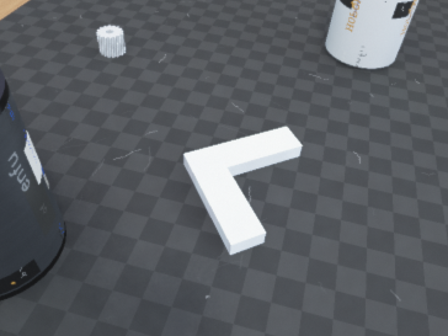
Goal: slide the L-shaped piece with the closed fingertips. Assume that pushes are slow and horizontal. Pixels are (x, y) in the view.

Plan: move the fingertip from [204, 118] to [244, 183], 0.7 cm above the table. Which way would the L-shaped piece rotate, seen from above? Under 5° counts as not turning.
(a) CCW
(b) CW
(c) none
c
